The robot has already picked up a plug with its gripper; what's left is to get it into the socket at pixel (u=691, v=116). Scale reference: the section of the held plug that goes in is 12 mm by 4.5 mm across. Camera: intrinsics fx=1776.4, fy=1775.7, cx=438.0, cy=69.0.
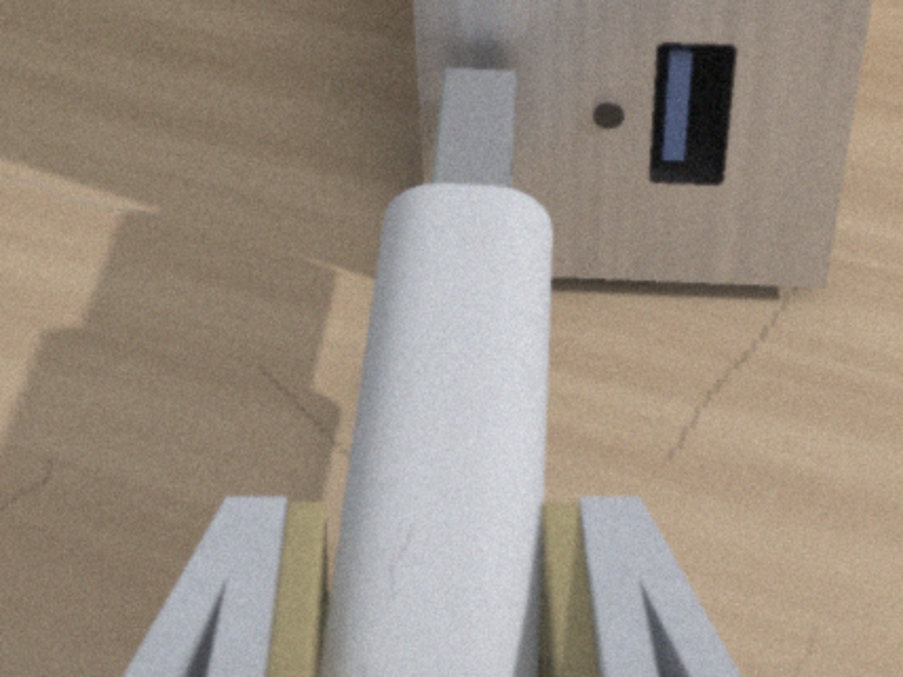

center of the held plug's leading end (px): (478, 139)
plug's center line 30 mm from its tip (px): (446, 519)
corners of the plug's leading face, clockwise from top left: (444, 65), (516, 68), (511, 209), (443, 206)
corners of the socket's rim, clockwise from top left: (656, 41), (738, 44), (723, 186), (648, 183)
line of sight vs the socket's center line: 43 deg
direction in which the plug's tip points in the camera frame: [0.07, -0.62, 0.78]
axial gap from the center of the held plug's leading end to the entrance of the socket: 2.1 mm
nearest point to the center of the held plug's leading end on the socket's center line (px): (692, 138)
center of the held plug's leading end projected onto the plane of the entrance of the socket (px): (480, 117)
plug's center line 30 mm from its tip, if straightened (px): (438, 538)
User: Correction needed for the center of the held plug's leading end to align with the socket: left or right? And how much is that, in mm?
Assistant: right, 13.6 mm
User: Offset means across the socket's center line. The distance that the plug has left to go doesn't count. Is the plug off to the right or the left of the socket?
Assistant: It's off to the left.
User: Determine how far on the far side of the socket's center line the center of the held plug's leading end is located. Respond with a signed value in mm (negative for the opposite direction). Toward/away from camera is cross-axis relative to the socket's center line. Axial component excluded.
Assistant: 0.8
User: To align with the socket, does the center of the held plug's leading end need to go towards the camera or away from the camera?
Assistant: towards
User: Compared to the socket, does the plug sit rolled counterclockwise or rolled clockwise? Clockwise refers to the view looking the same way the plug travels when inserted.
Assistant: clockwise
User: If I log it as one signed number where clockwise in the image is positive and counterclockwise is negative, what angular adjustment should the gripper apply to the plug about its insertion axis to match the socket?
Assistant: -2°
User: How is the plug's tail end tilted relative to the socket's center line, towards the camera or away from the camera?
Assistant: towards
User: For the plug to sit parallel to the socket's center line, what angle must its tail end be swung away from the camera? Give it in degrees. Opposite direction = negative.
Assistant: 3
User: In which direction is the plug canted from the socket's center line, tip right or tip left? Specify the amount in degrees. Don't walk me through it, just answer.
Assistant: left, 1 deg
